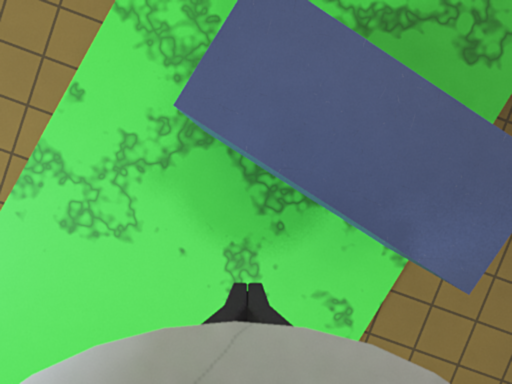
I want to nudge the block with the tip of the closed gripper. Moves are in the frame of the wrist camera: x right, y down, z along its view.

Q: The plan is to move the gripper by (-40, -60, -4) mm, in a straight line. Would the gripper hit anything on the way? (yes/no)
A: no
